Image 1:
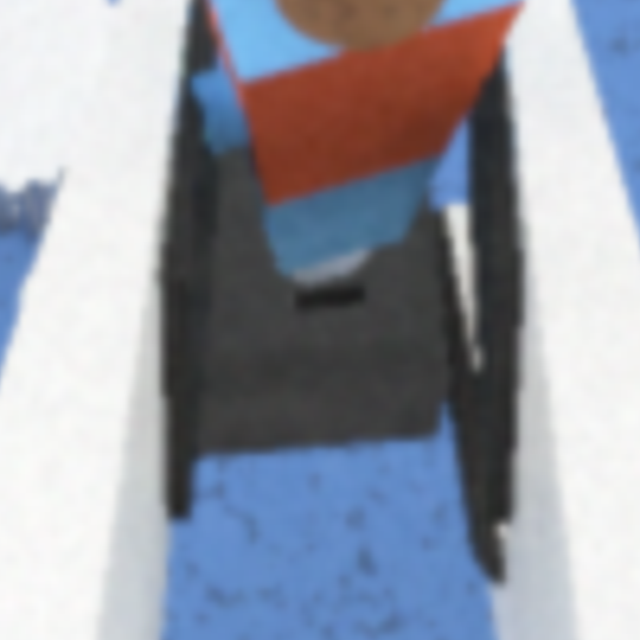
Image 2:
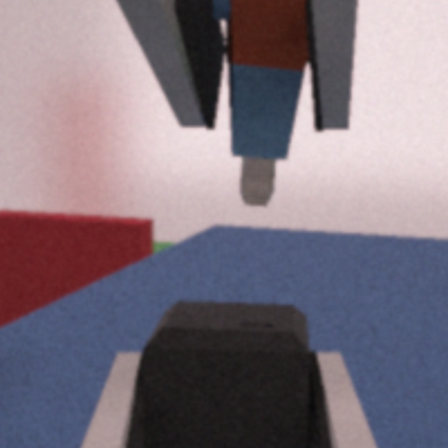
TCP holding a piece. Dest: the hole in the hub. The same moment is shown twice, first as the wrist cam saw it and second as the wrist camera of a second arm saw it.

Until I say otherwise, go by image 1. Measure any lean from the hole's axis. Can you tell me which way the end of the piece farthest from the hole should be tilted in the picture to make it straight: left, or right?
Left
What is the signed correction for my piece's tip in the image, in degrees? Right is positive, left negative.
2°
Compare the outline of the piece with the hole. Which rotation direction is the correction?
Clockwise
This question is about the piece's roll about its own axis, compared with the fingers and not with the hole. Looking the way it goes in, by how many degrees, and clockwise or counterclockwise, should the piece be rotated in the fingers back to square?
It should be rotated 20° clockwise back to square.
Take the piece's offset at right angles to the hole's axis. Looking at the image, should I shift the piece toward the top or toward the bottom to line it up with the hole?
Shift it toward the top of the image.
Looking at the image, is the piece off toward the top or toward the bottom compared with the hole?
It's off toward the bottom of the image.
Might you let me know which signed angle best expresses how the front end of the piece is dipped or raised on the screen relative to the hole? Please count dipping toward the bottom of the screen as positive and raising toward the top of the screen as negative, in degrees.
+6°
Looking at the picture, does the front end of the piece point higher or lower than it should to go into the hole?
lower
